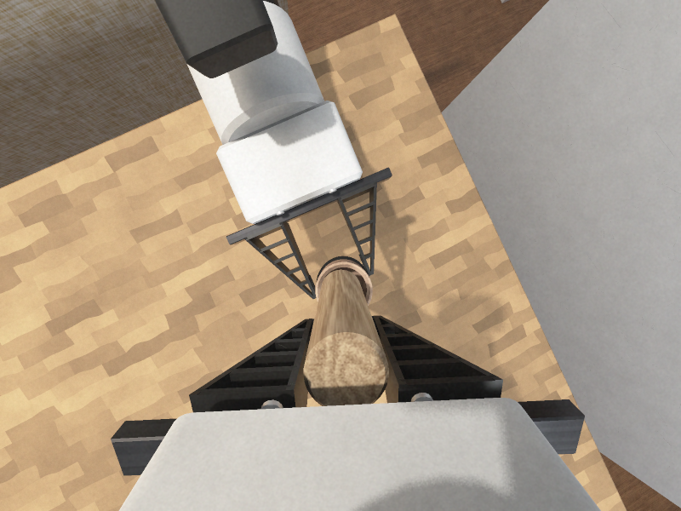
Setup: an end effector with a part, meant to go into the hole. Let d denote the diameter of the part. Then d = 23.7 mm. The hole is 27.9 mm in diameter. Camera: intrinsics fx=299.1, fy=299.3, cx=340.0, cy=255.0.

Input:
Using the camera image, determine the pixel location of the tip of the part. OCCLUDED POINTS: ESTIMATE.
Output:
(341, 288)
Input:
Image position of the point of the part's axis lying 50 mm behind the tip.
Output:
(342, 316)
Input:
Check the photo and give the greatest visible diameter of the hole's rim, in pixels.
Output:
46 px
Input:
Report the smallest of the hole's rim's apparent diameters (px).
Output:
46 px
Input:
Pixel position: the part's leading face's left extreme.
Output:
(323, 288)
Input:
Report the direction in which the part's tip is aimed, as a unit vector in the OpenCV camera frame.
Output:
[-0.01, -0.13, 0.99]
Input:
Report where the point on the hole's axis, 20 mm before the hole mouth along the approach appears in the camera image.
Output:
(344, 296)
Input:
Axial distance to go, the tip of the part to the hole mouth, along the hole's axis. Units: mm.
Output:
Can't tell exactly when looking along the axis: about 0 to 4 mm. A side view would help.
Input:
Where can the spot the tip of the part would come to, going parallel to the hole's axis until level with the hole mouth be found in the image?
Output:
(341, 288)
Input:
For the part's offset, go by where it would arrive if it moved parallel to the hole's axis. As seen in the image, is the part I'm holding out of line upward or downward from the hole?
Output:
upward
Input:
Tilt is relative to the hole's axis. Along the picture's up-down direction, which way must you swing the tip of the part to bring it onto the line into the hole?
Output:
Downward
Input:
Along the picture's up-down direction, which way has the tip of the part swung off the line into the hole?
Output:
Upward
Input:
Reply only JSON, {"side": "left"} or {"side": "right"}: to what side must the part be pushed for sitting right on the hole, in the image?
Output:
{"side": "right"}
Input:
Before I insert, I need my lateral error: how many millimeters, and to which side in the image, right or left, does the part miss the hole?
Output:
1.8 mm, left
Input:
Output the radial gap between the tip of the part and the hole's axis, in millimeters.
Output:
2.2 mm
